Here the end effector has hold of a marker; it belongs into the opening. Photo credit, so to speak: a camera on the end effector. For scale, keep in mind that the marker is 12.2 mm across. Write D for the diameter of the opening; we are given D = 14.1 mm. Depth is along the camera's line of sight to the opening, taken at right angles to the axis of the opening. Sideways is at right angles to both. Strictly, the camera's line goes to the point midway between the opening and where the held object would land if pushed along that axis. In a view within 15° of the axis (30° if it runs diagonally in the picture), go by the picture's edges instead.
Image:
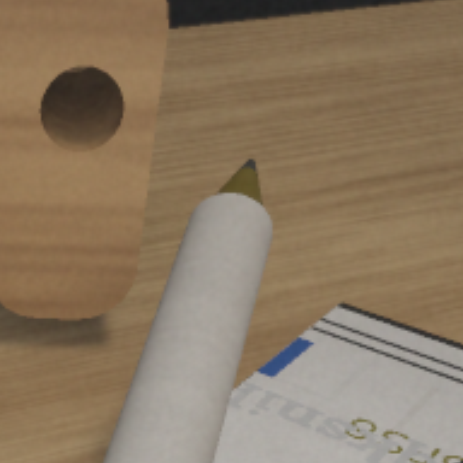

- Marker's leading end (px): (251, 162)
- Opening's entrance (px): (81, 110)
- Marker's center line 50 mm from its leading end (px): (187, 367)
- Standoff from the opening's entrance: 19.0 mm
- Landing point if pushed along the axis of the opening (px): (232, 119)
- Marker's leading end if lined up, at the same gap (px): (87, 151)

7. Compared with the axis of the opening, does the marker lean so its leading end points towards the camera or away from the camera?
Towards

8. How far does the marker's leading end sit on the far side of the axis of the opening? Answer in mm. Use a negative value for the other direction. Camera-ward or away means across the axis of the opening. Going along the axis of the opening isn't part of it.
10.9
